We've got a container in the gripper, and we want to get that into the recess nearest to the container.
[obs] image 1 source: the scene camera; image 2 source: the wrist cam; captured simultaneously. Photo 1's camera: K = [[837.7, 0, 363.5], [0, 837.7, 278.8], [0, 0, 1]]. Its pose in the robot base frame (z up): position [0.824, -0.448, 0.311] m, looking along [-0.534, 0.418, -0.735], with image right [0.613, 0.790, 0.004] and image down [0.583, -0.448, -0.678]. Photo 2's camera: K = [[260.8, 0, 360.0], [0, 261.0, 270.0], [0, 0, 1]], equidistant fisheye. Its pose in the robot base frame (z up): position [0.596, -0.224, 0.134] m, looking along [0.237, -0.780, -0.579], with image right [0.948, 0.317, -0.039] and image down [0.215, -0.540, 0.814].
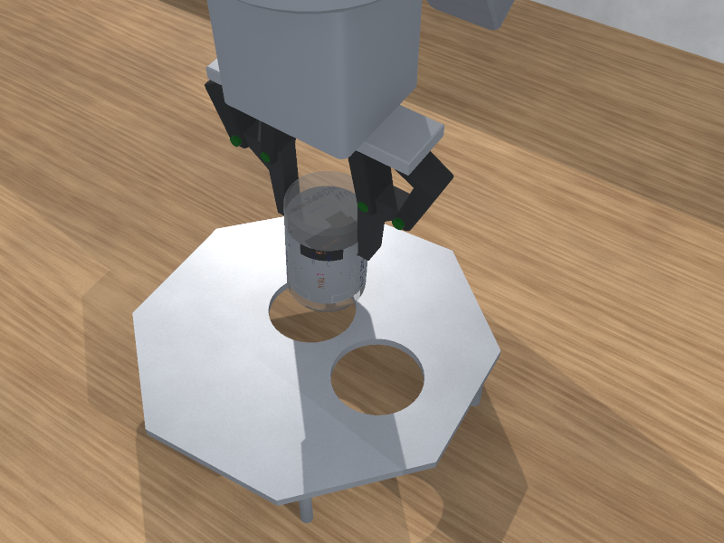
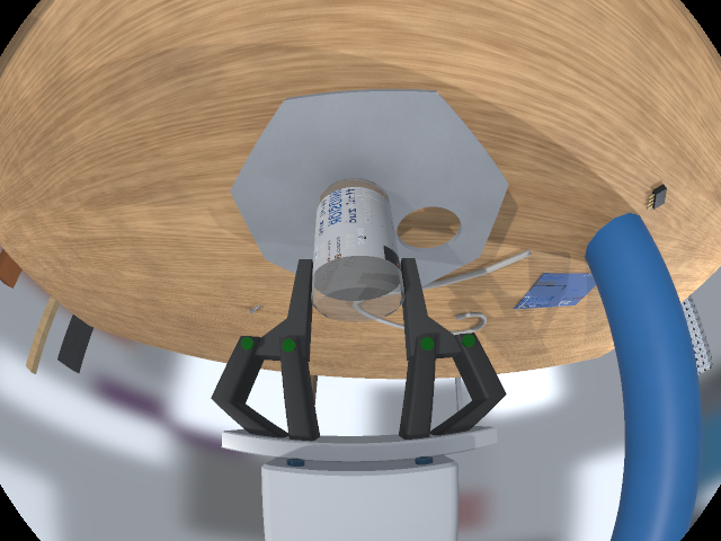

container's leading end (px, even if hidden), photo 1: (326, 282)
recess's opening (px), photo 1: (312, 308)
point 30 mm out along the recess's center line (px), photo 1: (309, 261)
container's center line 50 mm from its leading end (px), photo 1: (327, 207)
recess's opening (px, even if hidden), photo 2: (353, 209)
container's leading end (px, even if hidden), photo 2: (353, 203)
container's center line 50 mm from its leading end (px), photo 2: (358, 295)
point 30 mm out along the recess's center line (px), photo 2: (350, 252)
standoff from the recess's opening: 8 mm
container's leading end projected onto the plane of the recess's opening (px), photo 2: (354, 194)
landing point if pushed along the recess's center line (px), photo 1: (326, 293)
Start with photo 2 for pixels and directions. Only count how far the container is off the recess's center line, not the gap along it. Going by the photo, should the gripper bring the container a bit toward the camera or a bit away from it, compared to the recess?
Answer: A bit away from the camera, 11 mm.
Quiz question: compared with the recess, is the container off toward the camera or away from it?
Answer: Toward it
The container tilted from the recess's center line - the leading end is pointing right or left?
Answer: left
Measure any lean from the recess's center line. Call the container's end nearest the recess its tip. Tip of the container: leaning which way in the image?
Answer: Left
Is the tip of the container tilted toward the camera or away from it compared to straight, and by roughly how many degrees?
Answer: Toward the camera, 3°
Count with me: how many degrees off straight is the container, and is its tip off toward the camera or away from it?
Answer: 3 degrees, toward the camera.
